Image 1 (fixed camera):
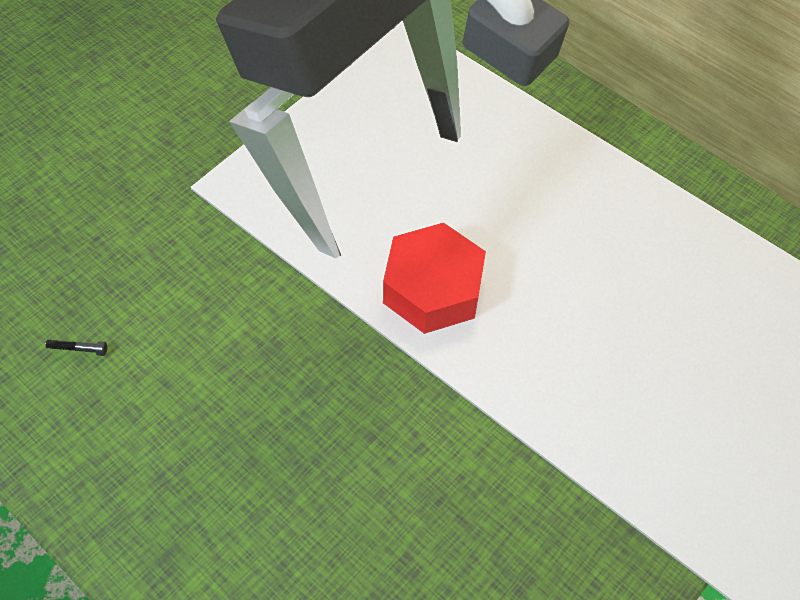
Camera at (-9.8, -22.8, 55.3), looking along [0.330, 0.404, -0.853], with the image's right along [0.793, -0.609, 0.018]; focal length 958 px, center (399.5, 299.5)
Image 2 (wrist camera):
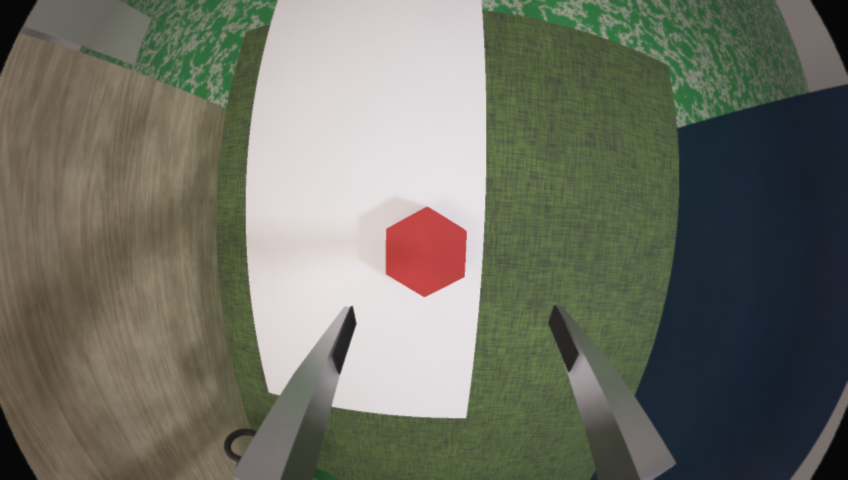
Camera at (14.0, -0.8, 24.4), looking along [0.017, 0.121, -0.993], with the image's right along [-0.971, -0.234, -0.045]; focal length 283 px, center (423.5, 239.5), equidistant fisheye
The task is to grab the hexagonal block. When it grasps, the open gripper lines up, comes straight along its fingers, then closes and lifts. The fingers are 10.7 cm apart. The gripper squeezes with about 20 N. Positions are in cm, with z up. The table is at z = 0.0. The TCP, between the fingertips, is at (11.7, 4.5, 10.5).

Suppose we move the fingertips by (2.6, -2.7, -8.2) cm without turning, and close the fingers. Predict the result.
It's held firmly, and lifts cleanly.

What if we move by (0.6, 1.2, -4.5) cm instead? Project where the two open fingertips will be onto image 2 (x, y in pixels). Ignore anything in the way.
(362, 304) and (514, 305)

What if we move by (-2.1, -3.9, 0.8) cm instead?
(406, 258) and (609, 257)

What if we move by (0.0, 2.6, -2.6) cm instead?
(359, 335) and (522, 336)

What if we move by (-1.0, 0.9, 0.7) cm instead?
(366, 339) and (564, 336)

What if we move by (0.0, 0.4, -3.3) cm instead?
(367, 301) and (530, 302)

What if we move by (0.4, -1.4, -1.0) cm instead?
(357, 284) and (546, 284)

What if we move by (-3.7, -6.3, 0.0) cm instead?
(451, 217) and (631, 221)

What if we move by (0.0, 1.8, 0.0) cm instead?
(350, 343) and (539, 343)
